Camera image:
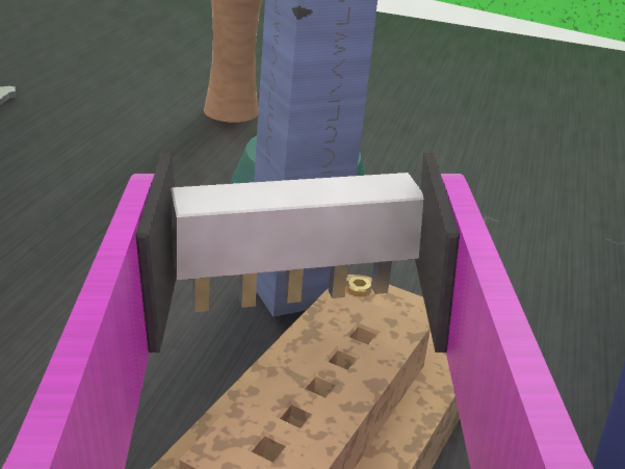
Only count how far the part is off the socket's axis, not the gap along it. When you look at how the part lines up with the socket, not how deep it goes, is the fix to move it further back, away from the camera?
No
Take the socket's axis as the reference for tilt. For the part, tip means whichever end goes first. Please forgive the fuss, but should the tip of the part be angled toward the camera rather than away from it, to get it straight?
Yes
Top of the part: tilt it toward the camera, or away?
Away
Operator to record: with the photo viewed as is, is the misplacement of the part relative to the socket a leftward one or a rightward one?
Leftward
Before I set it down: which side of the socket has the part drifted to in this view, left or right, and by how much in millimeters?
Left, 6.2 millimeters
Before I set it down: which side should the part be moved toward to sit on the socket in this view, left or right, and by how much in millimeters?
Right, 6.2 millimeters
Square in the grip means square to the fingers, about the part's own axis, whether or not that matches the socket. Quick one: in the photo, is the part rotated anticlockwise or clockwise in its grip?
It's rotated anticlockwise in its grip.
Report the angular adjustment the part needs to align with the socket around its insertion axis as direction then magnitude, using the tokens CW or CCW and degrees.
CCW 47
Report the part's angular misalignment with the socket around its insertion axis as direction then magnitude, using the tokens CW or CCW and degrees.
CW 47
